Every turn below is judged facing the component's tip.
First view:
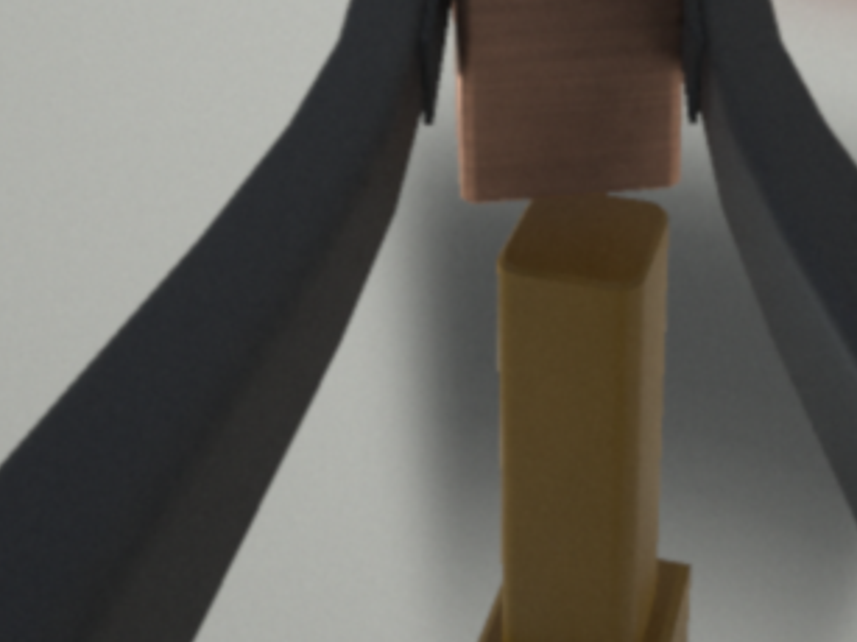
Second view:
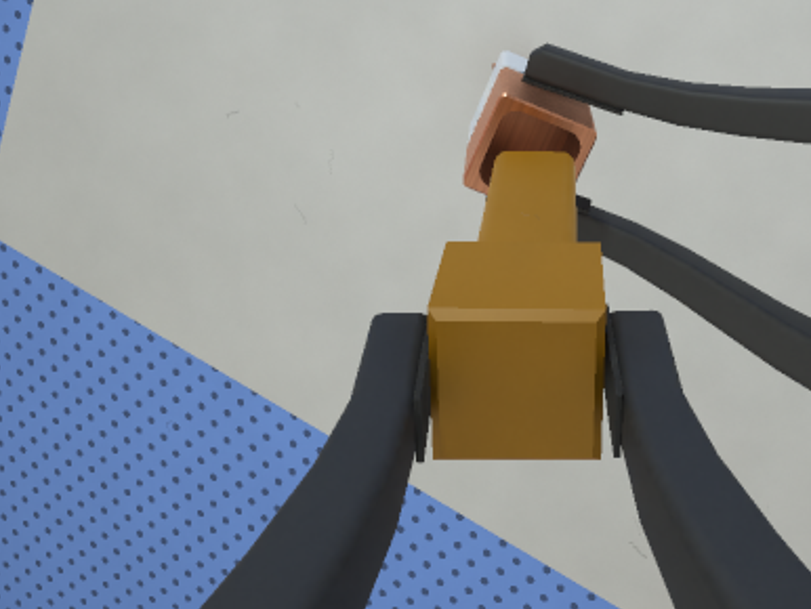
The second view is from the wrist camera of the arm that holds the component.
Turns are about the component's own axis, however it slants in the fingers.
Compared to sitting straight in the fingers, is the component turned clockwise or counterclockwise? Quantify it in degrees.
0°
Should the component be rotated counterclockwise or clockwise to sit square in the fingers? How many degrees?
0°
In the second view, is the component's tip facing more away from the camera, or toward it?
Away
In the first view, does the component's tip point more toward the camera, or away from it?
Toward
